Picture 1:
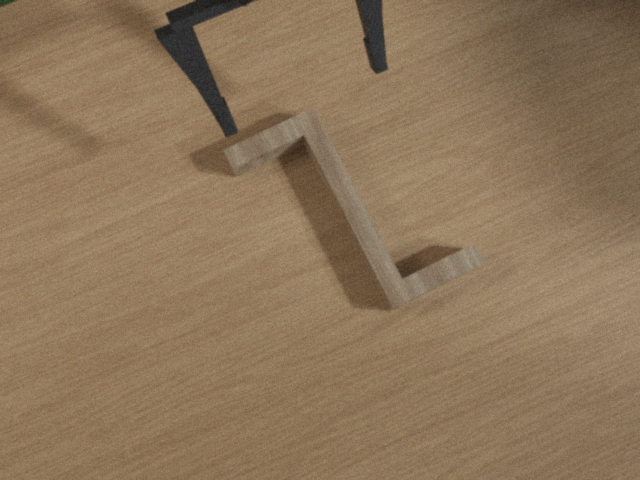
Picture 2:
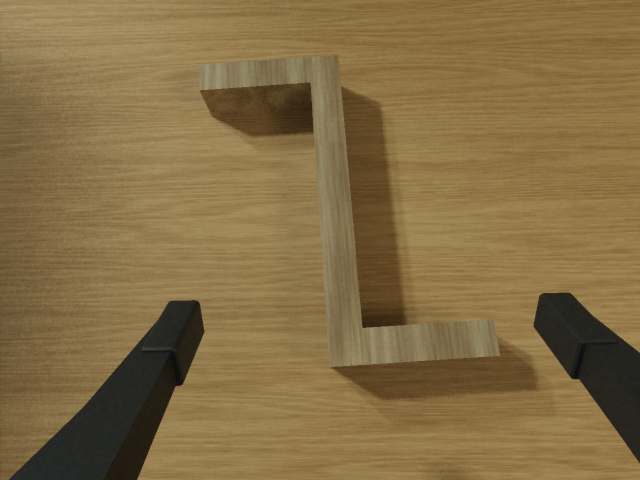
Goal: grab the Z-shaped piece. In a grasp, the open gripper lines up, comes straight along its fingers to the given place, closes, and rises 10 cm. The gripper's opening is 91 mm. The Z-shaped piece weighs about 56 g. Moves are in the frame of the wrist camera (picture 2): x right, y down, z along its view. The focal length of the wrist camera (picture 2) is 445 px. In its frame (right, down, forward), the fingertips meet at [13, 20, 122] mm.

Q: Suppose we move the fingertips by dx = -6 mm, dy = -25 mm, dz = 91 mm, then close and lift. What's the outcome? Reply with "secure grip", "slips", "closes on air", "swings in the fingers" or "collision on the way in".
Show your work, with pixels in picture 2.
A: Open fingertips: [240, 232] and [430, 228]
Their height above the table: 9 mm
Way in: clear.
The fingers overlap it by 24 mm from their tips.
Width at the pads: 15 mm
Once gripped, the pads press on it head-on.
Weight: about 56 g
Center of mass: [334, 204]
The pads can hold that.
Answer: secure grip
